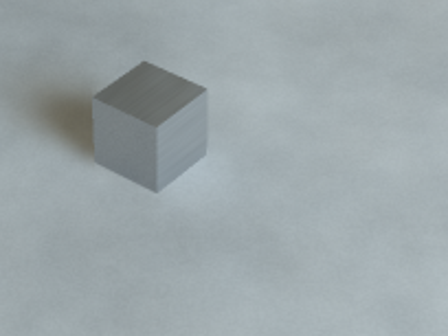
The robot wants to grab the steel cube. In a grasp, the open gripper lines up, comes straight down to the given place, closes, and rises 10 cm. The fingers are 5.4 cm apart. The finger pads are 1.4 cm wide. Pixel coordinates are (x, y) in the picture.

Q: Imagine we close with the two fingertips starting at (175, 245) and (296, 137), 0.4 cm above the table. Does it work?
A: No.
